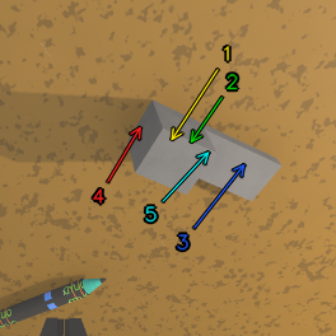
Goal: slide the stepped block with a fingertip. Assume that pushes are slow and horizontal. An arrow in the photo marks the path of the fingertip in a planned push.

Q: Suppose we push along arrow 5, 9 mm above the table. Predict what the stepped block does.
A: It slides, and turns counterclockwise by about 30° (seen from above).
